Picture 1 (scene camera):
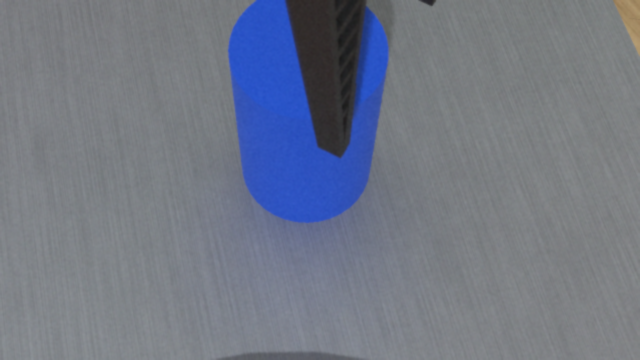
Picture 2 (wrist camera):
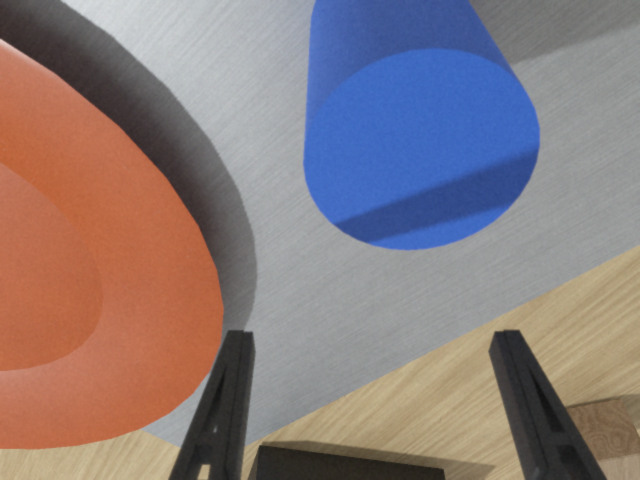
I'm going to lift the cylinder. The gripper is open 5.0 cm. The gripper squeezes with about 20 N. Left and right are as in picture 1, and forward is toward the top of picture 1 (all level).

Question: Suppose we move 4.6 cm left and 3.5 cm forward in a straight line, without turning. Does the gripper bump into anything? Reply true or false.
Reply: false
